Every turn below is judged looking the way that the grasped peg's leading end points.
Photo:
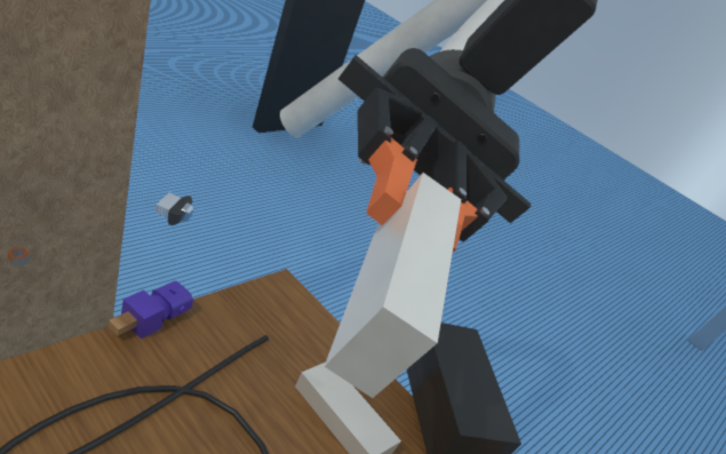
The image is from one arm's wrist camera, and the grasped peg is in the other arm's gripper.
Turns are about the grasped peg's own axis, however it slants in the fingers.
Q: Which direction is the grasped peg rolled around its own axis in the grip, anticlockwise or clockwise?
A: Clockwise
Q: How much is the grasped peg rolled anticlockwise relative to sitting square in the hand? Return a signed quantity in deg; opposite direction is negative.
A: -4
